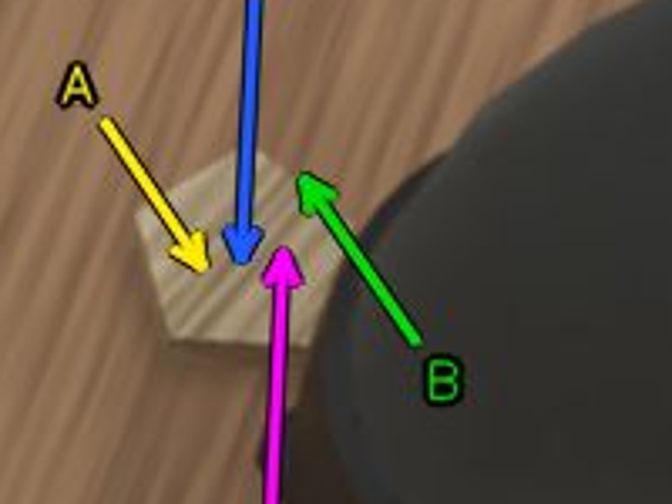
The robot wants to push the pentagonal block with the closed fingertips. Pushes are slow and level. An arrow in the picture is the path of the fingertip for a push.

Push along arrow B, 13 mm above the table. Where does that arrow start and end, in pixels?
From [415, 341] to [304, 180]

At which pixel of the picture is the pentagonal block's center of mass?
[240, 265]

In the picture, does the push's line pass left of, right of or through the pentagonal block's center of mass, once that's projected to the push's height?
Right of it

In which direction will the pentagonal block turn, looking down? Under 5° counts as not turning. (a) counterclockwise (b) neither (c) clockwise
a
